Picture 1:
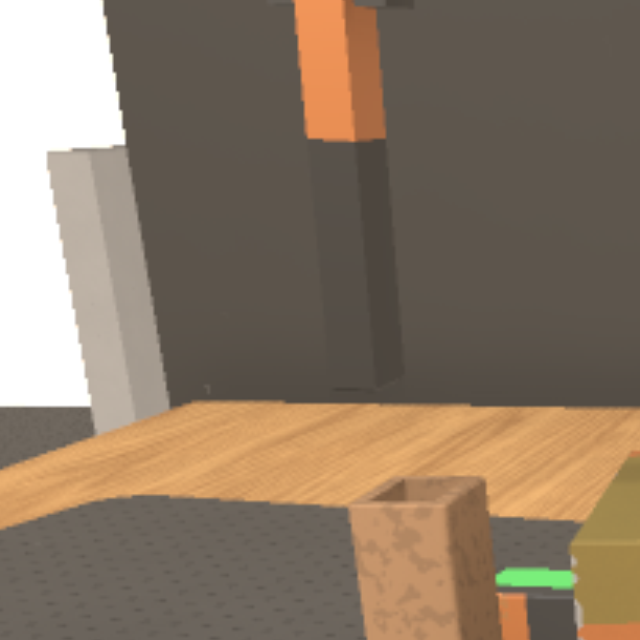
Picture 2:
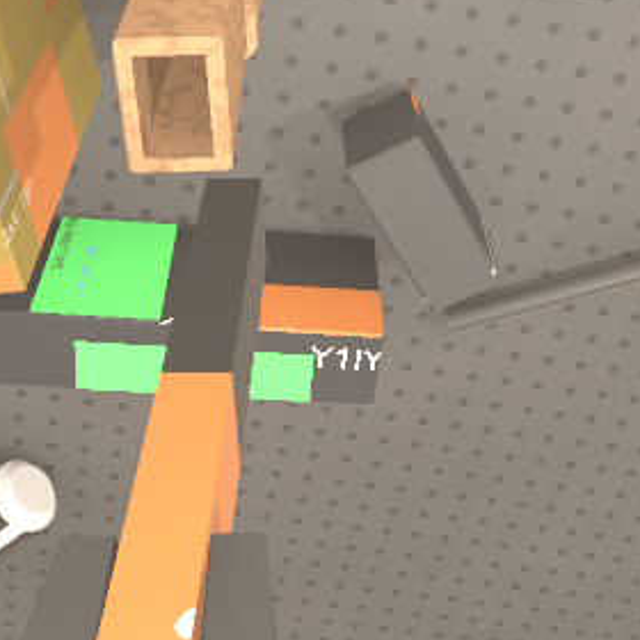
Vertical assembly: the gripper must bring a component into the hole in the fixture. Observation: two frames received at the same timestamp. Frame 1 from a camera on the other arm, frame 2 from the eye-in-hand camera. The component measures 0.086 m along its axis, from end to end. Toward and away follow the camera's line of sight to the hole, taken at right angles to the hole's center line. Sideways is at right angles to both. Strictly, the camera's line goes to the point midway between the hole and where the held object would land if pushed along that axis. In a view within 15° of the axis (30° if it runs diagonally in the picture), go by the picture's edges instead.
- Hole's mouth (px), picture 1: (418, 489)
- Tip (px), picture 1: (368, 384)
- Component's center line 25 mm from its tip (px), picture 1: (355, 234)
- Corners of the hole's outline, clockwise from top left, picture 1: (368, 500), (404, 478), (466, 479), (433, 501)
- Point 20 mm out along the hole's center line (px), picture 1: (404, 371)
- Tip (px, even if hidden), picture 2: (237, 218)
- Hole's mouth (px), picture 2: (173, 108)
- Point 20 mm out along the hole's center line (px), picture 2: (158, 177)
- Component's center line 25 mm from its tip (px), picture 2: (217, 331)
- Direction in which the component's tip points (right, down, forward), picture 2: [0.03, -0.54, 0.84]
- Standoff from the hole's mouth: 16.1 mm
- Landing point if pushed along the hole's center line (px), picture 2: (243, 161)
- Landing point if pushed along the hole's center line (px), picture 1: (380, 477)
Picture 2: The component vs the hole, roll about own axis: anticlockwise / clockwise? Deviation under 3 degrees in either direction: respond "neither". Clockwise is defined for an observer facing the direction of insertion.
neither
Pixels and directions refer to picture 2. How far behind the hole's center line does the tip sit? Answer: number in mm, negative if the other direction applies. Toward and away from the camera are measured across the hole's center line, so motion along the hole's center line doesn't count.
7.1
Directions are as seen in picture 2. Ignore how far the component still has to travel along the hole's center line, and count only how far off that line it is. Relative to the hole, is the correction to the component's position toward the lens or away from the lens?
Toward the lens
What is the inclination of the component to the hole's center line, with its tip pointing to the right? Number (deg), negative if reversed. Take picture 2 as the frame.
2
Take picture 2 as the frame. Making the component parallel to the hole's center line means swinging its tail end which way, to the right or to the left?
Right
